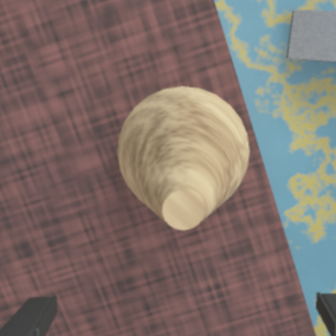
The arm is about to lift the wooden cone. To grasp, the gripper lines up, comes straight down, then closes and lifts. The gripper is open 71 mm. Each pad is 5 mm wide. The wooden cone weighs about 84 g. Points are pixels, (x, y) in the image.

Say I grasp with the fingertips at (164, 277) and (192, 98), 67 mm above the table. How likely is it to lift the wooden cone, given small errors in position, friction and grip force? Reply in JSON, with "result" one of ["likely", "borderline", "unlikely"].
{"result": "likely"}
